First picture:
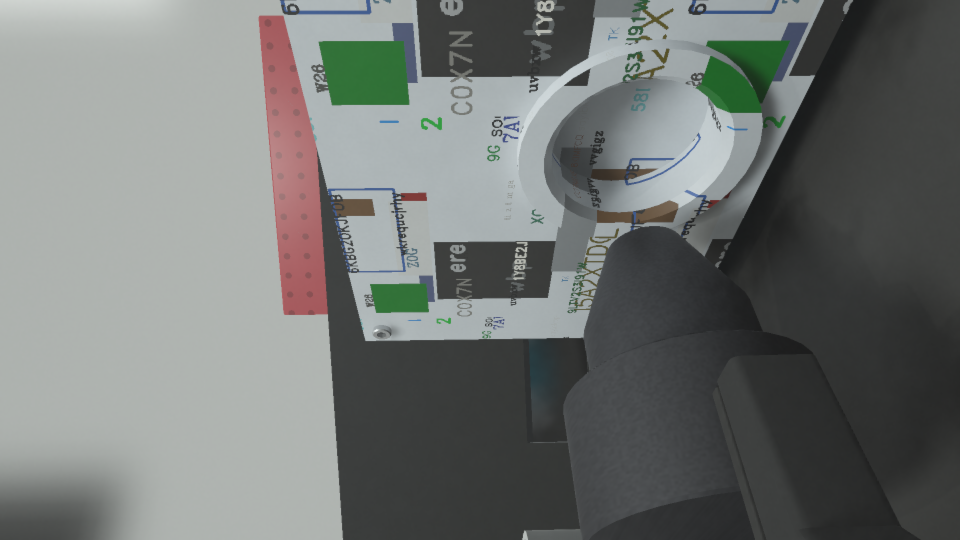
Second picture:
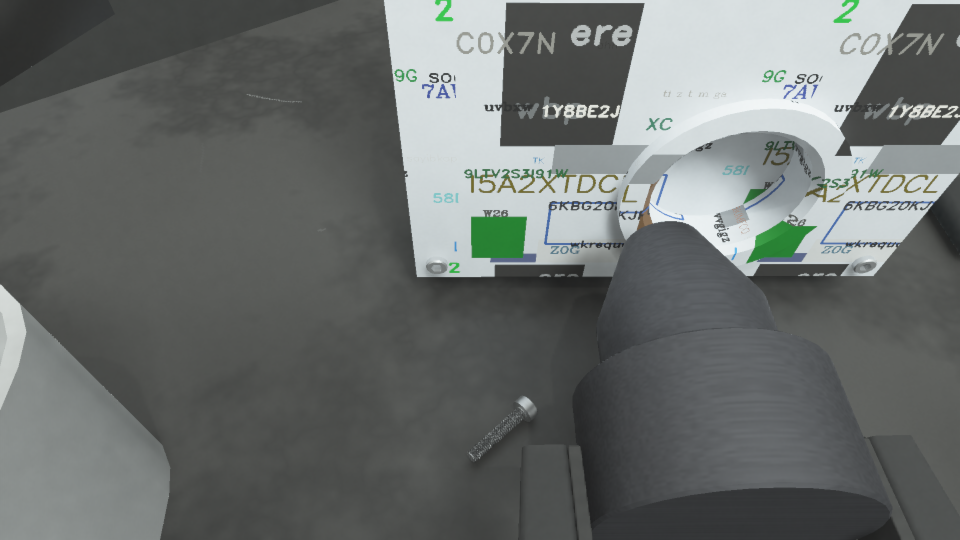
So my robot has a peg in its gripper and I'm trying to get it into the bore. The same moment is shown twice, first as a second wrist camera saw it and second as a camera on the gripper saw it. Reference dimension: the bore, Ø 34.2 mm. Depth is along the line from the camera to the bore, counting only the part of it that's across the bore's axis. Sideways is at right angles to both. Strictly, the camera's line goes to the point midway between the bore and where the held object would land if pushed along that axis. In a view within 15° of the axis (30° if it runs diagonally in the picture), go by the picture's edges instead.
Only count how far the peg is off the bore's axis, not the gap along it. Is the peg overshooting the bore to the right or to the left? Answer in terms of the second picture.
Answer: left

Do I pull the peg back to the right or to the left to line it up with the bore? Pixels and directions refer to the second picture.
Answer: right
